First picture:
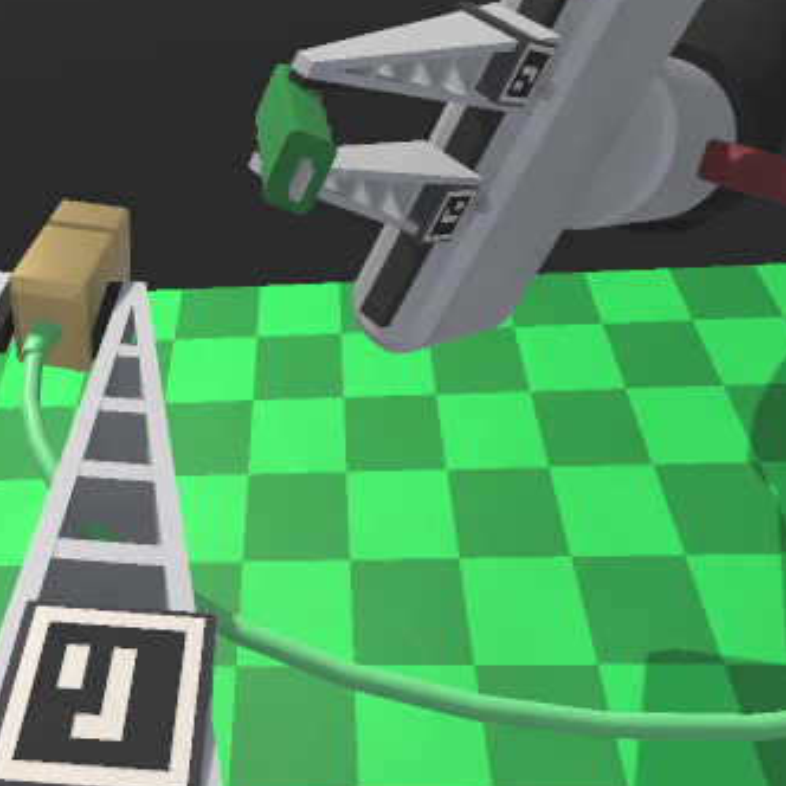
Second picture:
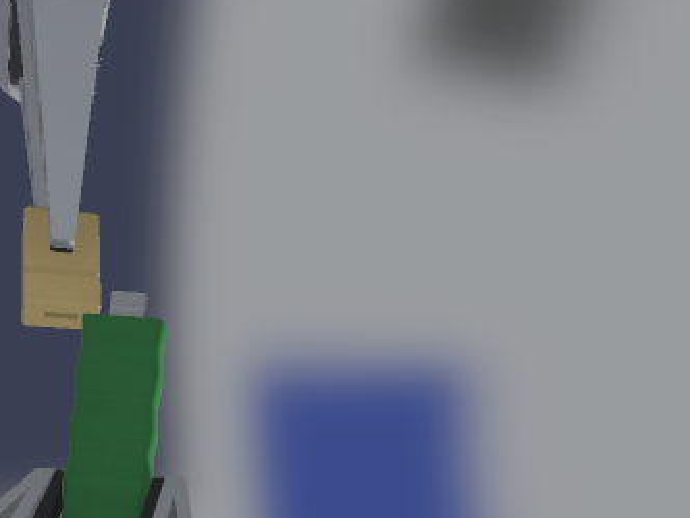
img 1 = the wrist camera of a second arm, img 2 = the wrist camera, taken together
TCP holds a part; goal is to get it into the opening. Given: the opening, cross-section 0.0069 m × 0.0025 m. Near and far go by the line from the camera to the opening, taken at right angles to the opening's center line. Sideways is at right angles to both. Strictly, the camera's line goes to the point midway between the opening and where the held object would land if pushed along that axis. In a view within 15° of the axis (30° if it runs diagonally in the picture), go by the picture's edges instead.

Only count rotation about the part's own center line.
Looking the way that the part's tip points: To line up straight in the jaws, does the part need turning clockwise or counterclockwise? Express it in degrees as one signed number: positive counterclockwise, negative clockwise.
0
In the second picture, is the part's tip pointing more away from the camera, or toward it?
Away
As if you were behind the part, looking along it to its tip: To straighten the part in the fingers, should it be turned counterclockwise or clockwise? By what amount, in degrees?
0 degrees
